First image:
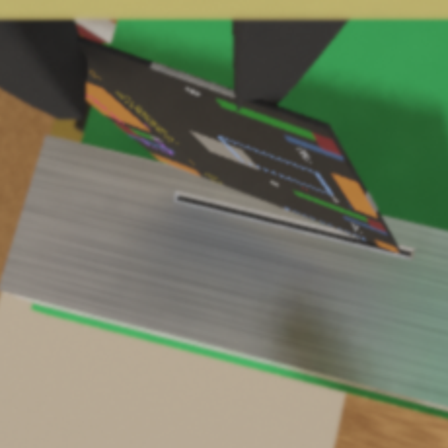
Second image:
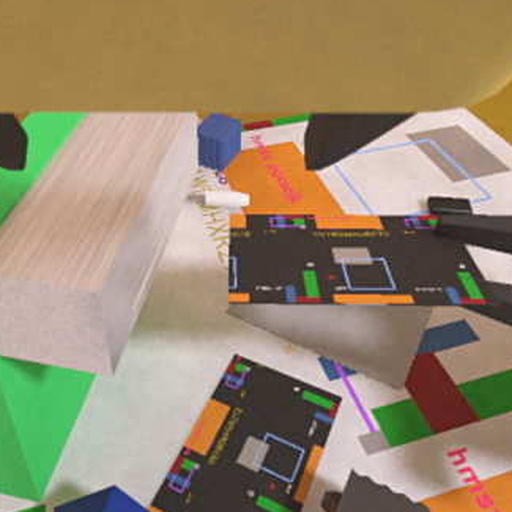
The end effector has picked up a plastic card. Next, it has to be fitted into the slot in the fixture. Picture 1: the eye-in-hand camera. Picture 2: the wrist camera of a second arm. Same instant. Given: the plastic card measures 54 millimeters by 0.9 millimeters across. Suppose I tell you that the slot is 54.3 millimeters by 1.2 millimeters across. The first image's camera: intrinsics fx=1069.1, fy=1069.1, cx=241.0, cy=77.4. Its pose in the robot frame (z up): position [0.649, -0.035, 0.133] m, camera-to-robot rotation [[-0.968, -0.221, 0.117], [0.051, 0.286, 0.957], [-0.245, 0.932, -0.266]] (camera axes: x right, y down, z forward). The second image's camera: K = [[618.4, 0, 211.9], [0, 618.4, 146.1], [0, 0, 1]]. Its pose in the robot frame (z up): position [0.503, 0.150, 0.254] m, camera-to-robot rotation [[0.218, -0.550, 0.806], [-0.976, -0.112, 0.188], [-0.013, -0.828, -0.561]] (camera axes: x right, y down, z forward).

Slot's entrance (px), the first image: (292, 225)
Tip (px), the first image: (275, 203)
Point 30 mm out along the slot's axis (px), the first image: (291, 201)
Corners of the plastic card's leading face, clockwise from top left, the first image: (167, 159), (394, 246), (392, 251), (165, 163)
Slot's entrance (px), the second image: (157, 250)
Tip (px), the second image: (228, 253)
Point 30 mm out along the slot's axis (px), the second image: (239, 263)
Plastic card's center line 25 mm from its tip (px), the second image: (298, 254)
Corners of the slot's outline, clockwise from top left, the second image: (176, 204), (177, 206), (135, 306), (134, 304)
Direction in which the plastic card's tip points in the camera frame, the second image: [-1.00, 0.00, 0.03]
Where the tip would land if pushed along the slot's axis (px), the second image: (160, 243)
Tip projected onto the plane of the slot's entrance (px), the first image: (277, 222)
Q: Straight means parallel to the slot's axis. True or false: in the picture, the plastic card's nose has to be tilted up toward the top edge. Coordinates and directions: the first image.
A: True
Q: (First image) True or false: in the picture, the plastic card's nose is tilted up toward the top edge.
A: False
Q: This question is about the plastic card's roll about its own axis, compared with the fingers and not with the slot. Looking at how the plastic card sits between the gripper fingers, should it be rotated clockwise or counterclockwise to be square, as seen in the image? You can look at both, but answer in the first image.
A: Counterclockwise
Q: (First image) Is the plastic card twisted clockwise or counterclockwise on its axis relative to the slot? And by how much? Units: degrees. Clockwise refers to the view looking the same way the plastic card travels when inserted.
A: 9 deg clockwise
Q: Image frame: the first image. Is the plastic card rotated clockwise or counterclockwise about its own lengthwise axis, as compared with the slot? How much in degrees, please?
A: 9 deg clockwise
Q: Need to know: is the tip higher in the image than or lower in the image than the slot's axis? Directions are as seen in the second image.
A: Higher
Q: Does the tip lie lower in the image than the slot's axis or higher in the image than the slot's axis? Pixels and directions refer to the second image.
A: Higher
